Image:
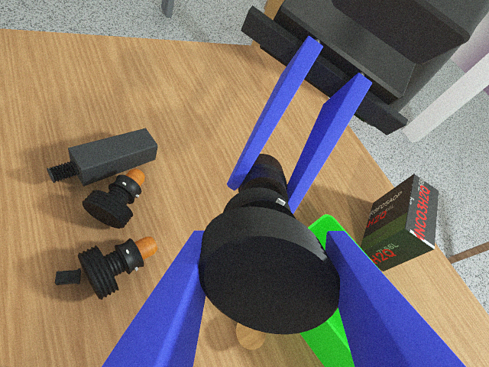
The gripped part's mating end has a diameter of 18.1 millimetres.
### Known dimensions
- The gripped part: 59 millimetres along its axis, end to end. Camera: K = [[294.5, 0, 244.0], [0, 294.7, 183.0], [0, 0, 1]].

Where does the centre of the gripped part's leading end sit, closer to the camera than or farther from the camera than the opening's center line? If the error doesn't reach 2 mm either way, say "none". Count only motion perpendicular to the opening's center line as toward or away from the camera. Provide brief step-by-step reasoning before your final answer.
Tip at (252, 203), opening at (263, 200)
Gap along the axis ≈ 9.8 mm
Pushed straight in, it lands at (253, 196)
Its miss has a component of 4.7 px closer to the camera
Scale that way ≈ 1.89 px/mm
Offset = 4.7 / 1.89 = 2.5 mm
Final answer: closer
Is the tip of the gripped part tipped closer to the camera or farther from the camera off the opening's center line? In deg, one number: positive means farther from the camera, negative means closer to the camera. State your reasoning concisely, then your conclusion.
Tip at (252, 203)
50 mm back along its center line: (268, 268)
If it were straight, that would be at (250, 262)
The difference has a component of 6.5 px farther from the camera
At about 2.86 px/mm, that's 6.5 / 2.86 = 2.3 mm
Its tail end leans asin(2.3 / 50) = 3° that way, so its tip points closer to the camera
Final answer: -3
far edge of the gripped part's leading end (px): (252, 216)
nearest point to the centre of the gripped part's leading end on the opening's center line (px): (263, 208)
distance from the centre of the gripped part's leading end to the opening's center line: 5.6 mm
